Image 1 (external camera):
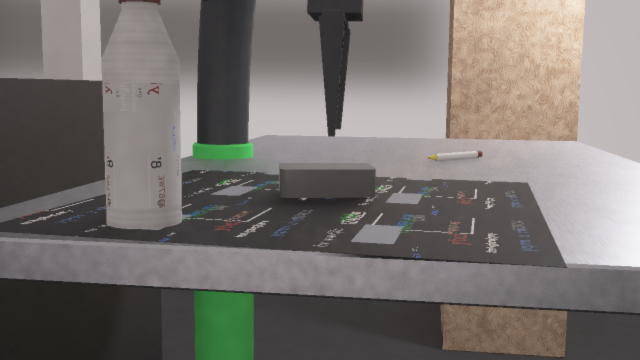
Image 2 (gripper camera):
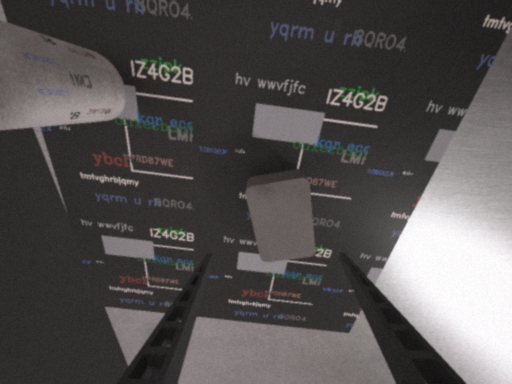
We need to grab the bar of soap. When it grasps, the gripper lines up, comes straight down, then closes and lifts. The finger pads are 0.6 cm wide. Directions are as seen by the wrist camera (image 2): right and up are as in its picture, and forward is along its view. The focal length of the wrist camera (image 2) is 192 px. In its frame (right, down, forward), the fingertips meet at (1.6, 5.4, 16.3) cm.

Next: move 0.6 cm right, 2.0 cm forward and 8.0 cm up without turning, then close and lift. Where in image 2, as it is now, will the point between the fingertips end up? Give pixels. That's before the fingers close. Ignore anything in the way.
(279, 164)

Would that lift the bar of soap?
No

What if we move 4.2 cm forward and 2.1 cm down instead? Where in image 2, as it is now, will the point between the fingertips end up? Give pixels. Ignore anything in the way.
(271, 262)

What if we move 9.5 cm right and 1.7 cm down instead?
(387, 275)
